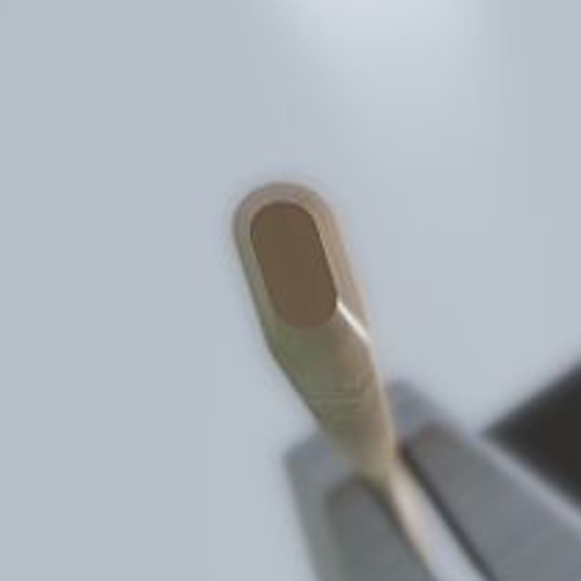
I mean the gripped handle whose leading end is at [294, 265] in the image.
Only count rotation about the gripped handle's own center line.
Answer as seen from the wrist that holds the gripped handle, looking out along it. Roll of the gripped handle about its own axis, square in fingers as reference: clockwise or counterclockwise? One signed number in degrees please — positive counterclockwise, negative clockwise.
+19.3
